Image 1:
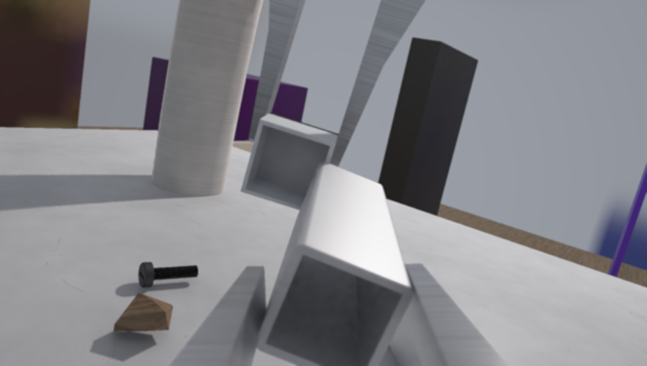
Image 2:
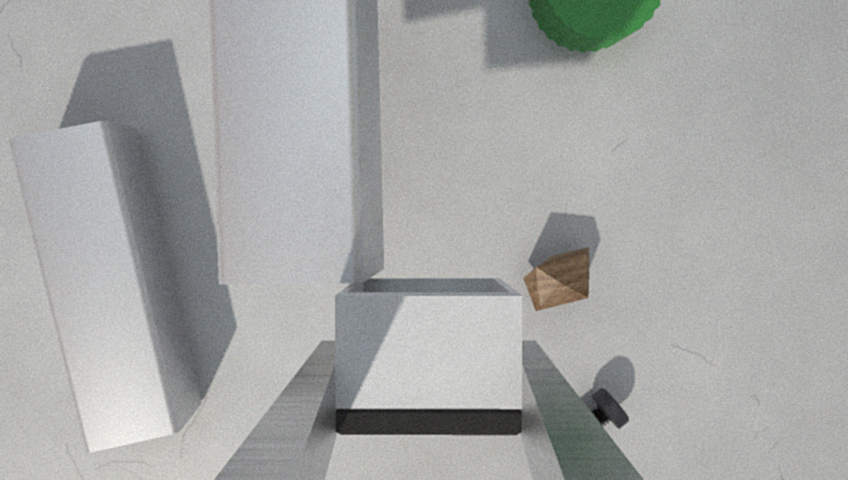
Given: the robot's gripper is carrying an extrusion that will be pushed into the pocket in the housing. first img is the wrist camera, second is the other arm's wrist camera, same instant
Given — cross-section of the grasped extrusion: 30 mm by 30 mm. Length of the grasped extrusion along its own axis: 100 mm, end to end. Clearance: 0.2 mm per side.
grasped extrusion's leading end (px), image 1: x=339, y=203
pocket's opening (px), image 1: x=286, y=168
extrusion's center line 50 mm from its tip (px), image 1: x=336, y=244
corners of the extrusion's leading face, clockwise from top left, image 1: x=320, y=160, x=384, y=186, x=357, y=246, x=295, y=221
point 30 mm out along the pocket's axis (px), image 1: x=275, y=185
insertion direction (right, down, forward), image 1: [0.08, -0.24, 0.97]
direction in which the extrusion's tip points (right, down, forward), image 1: [0.05, -0.22, 0.97]
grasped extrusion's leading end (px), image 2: x=308, y=275
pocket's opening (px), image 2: x=428, y=284
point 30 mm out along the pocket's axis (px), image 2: x=428, y=141
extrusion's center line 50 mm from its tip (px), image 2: x=301, y=47
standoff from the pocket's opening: 1.3 mm
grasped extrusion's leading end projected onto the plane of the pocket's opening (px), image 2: x=308, y=281
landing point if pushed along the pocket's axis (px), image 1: x=339, y=203
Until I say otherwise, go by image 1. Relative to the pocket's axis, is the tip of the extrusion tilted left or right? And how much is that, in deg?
left, 1°
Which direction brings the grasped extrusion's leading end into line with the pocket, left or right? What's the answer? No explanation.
left
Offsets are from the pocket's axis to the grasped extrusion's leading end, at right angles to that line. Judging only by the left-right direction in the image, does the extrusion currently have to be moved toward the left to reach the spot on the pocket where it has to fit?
Yes
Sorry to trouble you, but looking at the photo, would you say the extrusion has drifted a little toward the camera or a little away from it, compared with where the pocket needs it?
away
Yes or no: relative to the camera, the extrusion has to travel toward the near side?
Yes
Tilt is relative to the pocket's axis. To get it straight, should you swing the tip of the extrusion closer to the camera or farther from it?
closer
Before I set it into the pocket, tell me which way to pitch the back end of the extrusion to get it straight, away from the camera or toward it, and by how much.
Away from the camera by 2°
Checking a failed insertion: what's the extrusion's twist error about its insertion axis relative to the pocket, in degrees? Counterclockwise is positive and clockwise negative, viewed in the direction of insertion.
-5°
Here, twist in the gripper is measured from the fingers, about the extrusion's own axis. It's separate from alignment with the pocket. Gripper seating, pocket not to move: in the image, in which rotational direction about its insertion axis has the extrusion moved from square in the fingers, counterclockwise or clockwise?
Clockwise
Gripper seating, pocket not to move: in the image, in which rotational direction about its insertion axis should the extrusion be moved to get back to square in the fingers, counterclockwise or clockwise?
Counterclockwise
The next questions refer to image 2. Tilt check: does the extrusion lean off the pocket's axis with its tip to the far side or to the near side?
far side
